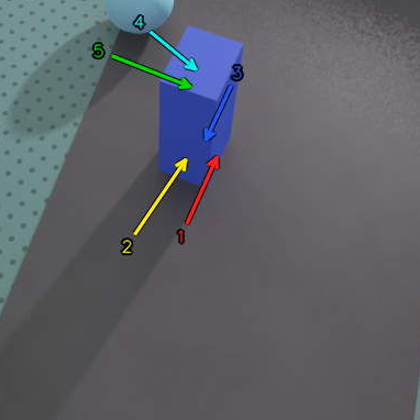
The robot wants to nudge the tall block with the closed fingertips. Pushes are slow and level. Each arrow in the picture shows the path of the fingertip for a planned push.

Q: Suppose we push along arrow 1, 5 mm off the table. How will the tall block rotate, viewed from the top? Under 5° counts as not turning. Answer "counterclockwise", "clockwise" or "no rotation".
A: counterclockwise
